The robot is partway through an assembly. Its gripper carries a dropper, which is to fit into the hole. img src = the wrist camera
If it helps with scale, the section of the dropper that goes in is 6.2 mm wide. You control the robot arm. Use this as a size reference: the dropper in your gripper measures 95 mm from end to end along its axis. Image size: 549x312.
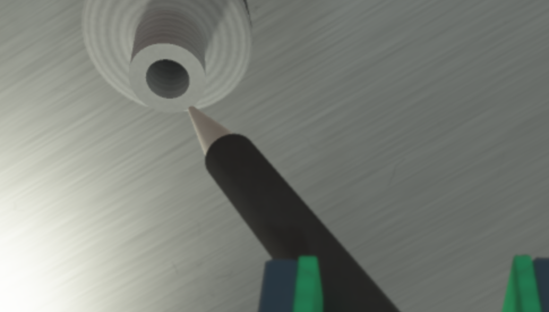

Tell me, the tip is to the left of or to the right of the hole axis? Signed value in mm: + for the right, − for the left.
3.9

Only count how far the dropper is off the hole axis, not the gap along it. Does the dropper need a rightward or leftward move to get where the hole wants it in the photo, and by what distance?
Leftward, 3.9 mm

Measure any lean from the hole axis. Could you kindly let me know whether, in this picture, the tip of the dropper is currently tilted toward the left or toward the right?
The tip is tilted toward the left.

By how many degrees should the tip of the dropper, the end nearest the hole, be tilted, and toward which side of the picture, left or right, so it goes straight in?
19° to the right

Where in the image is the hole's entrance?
[167, 79]

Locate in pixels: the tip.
[191, 109]

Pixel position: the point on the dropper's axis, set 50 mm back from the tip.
[343, 298]

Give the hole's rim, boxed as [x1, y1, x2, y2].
[145, 59, 189, 98]

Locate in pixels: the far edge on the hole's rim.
[167, 98]

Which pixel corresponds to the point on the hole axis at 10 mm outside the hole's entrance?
[166, 105]

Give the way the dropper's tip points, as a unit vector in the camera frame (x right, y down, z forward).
[-0.54, -0.56, 0.63]

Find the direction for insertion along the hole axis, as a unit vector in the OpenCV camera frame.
[-0.24, -0.61, 0.75]

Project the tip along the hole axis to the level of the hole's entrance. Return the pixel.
[191, 78]
